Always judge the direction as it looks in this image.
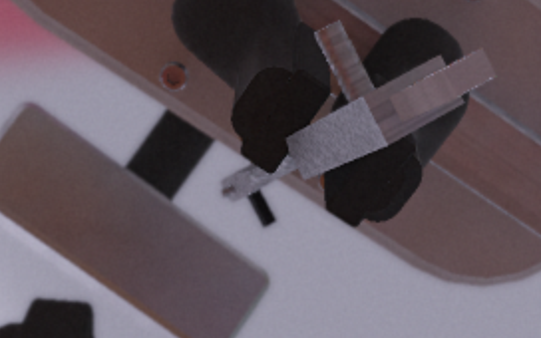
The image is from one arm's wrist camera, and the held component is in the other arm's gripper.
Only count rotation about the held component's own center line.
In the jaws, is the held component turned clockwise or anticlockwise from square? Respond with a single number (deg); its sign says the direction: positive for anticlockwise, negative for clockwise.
-30
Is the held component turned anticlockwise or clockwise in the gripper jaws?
Clockwise
